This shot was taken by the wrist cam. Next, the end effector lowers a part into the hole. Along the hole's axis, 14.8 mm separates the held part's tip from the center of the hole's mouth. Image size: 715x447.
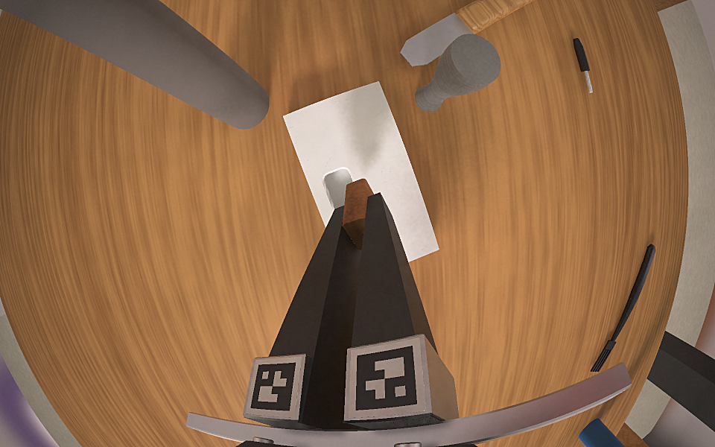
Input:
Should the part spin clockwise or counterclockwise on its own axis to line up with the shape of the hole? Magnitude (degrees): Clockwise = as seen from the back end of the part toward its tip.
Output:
5° clockwise
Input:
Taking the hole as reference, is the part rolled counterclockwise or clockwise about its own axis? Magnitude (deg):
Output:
5° counterclockwise
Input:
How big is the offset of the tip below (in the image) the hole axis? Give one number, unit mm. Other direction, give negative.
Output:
1.3
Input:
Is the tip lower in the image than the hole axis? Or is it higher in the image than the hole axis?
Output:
lower
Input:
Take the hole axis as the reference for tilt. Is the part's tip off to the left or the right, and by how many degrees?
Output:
The right, 4°
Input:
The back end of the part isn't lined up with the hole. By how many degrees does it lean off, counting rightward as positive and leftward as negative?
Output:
-4°
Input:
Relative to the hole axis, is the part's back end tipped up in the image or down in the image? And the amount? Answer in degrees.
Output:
32° down
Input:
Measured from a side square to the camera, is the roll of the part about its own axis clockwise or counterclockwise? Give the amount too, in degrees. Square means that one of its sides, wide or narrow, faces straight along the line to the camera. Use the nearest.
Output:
26° counterclockwise
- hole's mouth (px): (341, 189)
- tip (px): (362, 194)
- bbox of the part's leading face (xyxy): [344, 177, 379, 209]
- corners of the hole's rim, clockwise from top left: (321, 176), (347, 166), (361, 203), (335, 213)
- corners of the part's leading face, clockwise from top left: (344, 184), (364, 177), (379, 203), (360, 209)
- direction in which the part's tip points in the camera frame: [0.02, -0.65, 0.76]
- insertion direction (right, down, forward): [-0.06, -0.15, 0.99]
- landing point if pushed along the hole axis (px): (360, 192)
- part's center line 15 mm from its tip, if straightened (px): (364, 196)
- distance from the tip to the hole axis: 9.7 mm
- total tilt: 32°
